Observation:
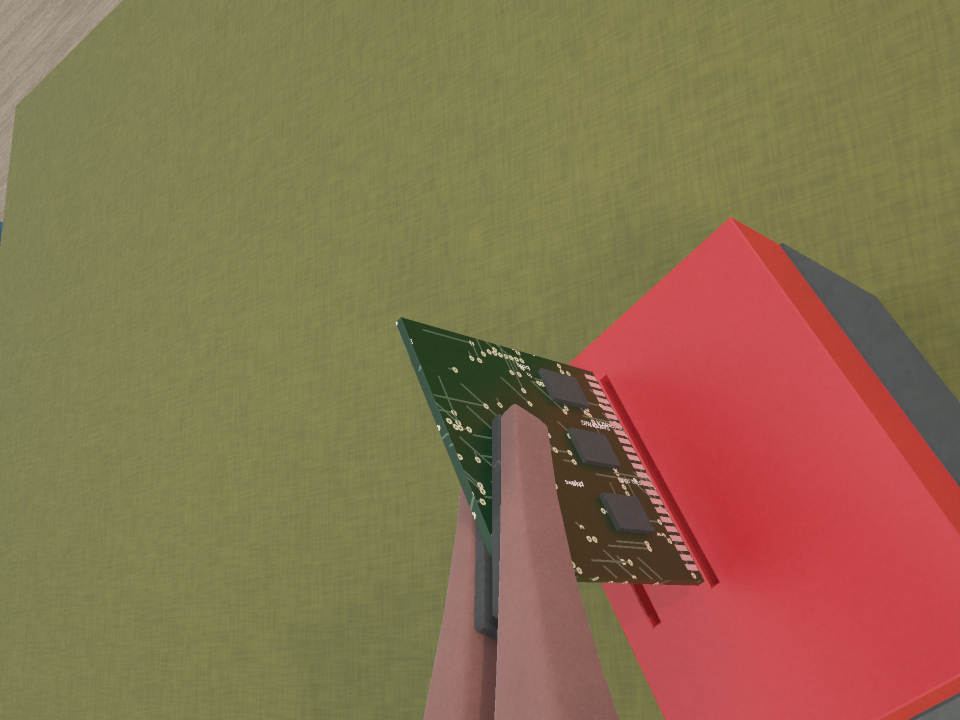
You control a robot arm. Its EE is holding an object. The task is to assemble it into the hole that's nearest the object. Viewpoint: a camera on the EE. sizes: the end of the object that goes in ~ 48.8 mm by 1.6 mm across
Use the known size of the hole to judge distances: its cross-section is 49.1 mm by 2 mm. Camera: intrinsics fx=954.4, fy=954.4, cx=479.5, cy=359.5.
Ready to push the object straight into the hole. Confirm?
Yes. It's lined up and straight, so push it straight in.
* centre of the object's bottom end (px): (642, 471)
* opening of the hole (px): (654, 473)
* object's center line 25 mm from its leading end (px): (561, 457)
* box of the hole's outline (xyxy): [599, 374, 718, 586]
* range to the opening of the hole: 19.2 cm
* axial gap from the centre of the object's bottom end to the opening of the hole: 4.1 mm
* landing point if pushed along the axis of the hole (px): (654, 473)
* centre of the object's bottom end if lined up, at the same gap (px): (642, 471)
